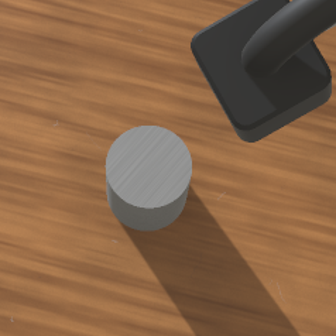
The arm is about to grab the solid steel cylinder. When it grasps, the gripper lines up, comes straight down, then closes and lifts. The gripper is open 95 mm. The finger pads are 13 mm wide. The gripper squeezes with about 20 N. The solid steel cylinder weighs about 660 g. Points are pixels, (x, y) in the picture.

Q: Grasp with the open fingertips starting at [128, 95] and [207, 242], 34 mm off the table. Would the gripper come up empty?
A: No.
